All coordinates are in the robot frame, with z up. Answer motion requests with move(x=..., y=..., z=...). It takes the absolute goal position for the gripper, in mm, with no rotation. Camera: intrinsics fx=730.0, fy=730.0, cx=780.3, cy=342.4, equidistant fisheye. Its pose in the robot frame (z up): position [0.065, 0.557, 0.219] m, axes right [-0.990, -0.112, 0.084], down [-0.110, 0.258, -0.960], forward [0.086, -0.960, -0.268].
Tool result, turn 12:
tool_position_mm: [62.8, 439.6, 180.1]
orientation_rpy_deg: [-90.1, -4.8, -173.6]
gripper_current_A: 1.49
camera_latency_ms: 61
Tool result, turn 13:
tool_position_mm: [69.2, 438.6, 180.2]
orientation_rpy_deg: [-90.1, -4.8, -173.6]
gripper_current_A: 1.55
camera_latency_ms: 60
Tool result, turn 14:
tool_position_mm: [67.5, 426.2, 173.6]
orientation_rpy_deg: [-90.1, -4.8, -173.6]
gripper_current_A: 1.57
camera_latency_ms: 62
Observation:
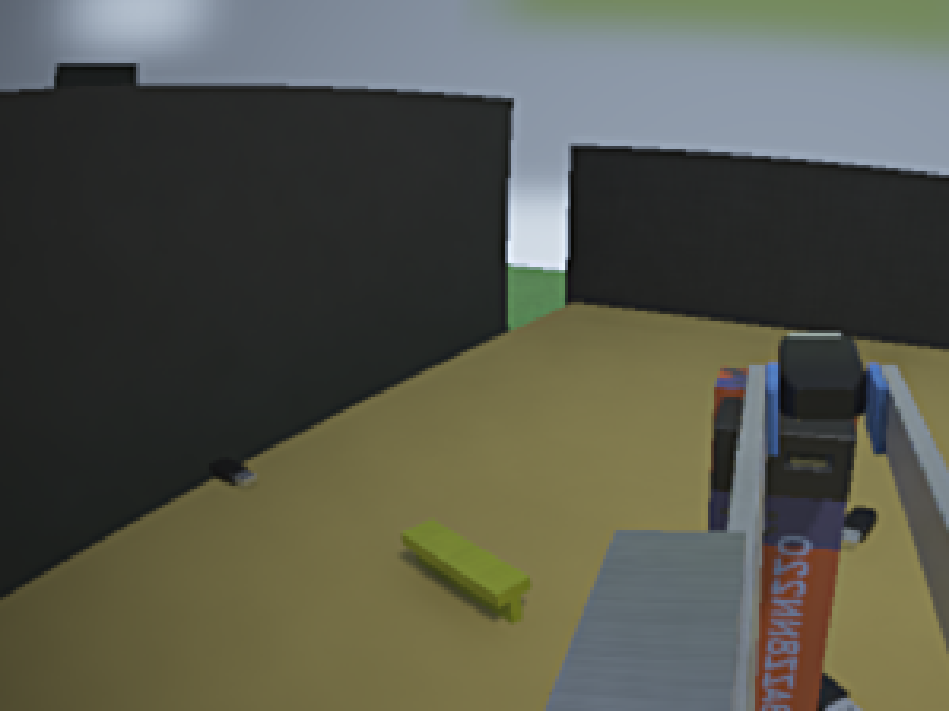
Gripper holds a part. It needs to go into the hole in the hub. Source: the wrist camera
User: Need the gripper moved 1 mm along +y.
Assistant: move(x=67.5, y=427.2, z=173.6)
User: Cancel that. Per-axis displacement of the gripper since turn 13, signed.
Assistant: [-1.7, -12.4, -6.6]
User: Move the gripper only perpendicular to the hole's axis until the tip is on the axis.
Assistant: move(x=65.0, y=426.0, z=137.3)
